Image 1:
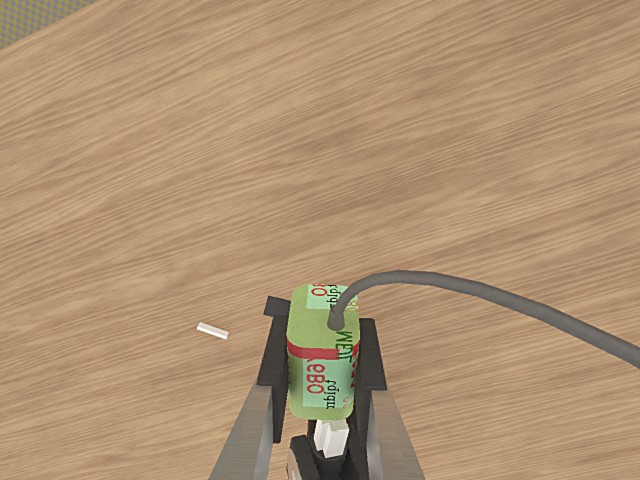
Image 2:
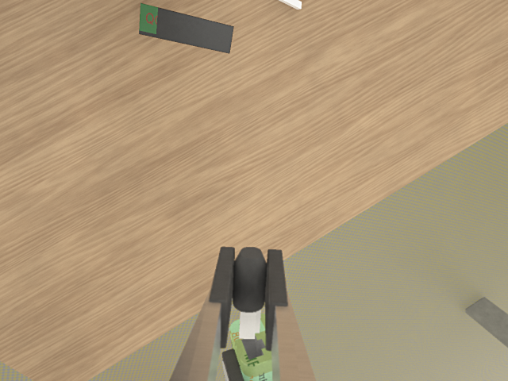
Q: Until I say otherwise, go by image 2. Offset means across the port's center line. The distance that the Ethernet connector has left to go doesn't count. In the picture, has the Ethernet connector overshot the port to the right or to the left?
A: It has overshot to the left.
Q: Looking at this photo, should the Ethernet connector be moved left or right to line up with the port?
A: It should be moved right.
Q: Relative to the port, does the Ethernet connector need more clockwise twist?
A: No.
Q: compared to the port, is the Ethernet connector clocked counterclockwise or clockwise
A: clockwise
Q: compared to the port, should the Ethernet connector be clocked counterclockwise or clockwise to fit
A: counterclockwise
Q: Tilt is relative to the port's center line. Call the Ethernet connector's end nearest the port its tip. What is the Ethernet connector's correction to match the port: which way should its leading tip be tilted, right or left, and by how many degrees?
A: Right, 7 degrees
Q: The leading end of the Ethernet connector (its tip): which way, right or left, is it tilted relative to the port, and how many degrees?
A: Left, 7°
